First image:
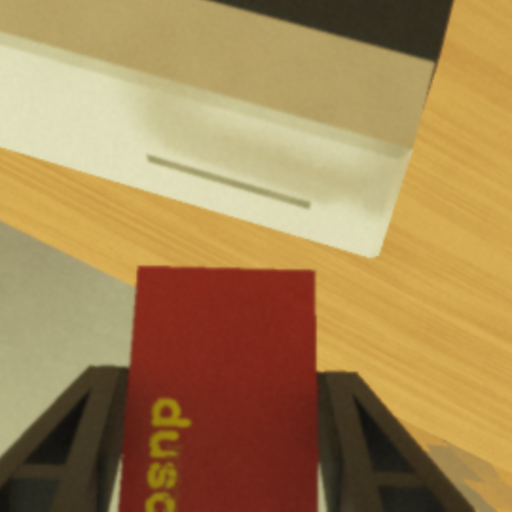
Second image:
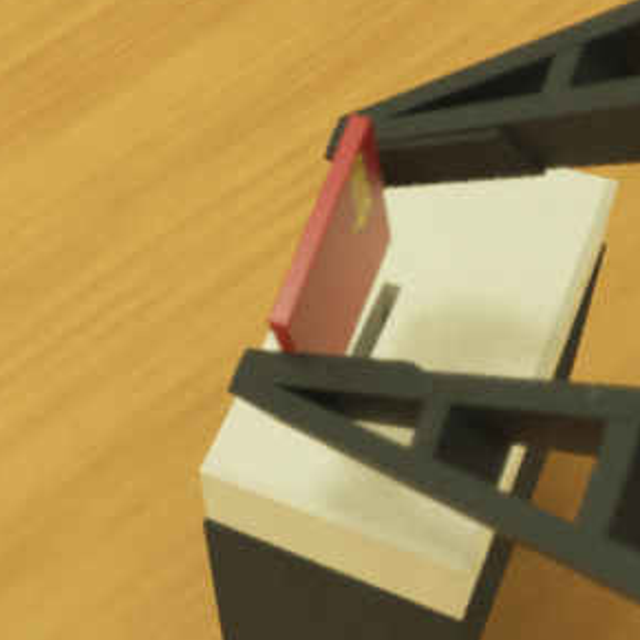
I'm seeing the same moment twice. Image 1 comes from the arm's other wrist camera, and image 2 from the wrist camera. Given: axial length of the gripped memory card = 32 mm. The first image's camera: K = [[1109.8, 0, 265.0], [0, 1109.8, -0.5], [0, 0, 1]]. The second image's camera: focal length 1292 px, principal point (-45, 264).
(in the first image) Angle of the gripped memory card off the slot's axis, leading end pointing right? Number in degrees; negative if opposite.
-16.1
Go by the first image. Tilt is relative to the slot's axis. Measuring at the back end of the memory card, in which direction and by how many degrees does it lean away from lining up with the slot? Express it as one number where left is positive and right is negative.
-16.1°
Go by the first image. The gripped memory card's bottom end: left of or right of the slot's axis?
right
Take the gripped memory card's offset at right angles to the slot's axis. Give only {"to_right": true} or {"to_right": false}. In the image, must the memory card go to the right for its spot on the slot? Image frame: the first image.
{"to_right": false}
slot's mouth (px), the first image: (227, 181)
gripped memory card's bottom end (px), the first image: (226, 269)
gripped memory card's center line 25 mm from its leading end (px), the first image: (220, 465)
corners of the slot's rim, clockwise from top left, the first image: (146, 153), (311, 202), (309, 210), (147, 161)
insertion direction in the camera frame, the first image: [0.29, -0.77, 0.56]
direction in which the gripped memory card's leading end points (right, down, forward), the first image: [0.01, -0.82, 0.57]
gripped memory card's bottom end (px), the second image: (350, 322)
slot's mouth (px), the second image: (360, 354)
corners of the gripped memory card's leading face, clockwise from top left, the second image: (375, 234), (392, 238), (323, 414), (306, 408)
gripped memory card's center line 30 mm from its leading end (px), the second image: (322, 225)
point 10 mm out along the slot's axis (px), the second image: (362, 310)
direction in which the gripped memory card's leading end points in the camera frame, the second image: [0.36, 0.37, 0.86]
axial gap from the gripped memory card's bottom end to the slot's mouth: 12.4 mm
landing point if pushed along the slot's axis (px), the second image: (348, 376)
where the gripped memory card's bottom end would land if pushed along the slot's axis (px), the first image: (253, 189)
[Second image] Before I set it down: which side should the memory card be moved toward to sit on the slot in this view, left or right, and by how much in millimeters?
Right, 1.4 millimeters
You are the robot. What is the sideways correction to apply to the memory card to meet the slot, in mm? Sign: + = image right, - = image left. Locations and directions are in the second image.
+1.4 mm
